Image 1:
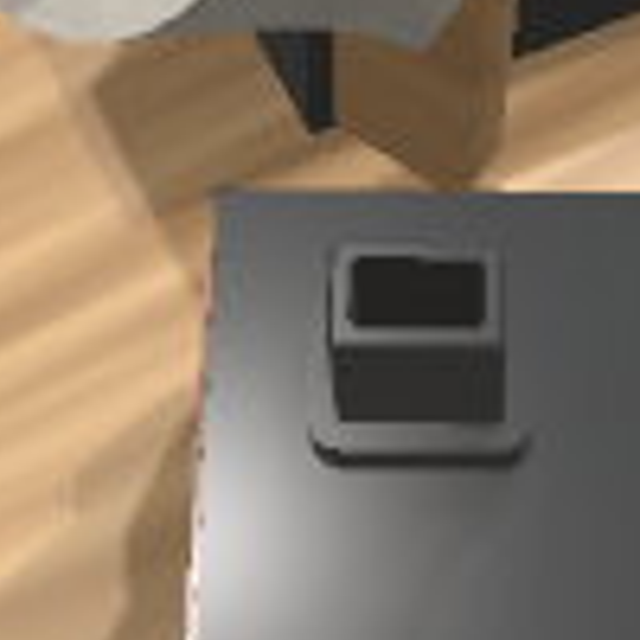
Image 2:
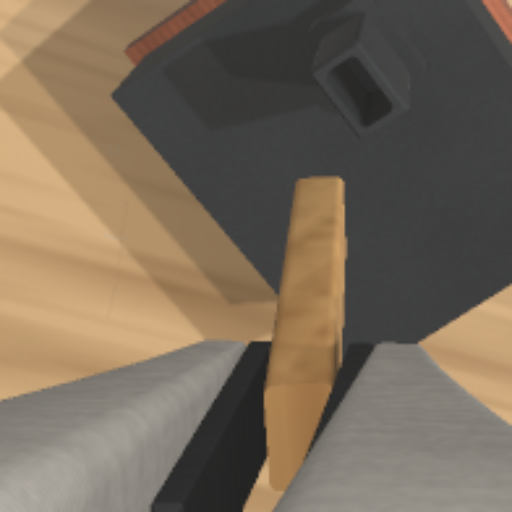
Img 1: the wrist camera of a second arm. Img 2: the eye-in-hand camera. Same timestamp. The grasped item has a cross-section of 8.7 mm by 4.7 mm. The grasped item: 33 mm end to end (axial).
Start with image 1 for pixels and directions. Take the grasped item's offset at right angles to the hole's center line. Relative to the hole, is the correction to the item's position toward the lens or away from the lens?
Away from the lens
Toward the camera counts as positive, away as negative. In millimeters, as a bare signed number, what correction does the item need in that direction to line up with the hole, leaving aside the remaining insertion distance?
-2.7
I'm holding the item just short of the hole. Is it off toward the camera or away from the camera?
It's off toward the camera.
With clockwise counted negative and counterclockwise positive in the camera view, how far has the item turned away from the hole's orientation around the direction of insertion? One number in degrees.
-33.9°
